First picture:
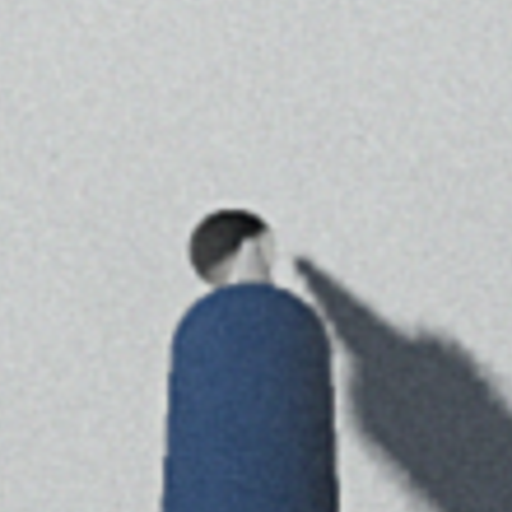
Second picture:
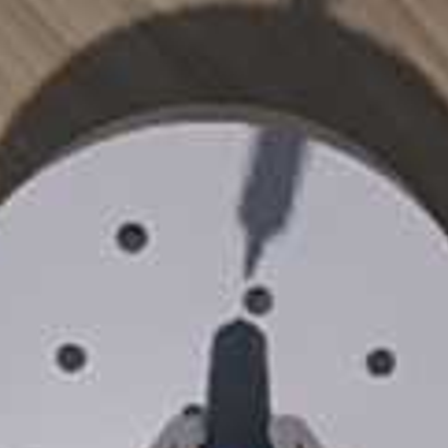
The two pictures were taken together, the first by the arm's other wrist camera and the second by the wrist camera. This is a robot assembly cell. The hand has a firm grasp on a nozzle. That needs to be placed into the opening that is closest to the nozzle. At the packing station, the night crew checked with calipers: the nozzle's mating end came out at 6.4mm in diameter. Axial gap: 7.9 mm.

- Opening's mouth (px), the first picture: (232, 250)
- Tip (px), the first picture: (251, 246)
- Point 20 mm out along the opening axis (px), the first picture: (231, 365)
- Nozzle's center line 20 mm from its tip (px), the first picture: (250, 366)
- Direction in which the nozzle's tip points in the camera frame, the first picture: [0.00, -0.56, 0.83]
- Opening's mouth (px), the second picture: (258, 301)
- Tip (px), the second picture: (239, 317)
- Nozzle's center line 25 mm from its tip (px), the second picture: (238, 358)
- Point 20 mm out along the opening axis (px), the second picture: (259, 330)
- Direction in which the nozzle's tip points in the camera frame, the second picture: [0.00, -0.26, 0.97]
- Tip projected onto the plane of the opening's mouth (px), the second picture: (240, 306)
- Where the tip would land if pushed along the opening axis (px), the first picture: (251, 204)

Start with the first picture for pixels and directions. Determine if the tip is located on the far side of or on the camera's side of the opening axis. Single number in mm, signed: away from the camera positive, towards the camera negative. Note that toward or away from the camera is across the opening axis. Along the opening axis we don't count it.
-3.8

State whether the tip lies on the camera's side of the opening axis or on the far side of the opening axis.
Camera's side

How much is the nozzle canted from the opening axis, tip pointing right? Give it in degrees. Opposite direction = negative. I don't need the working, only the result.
0

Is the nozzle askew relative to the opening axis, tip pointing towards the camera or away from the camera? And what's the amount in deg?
0 degrees
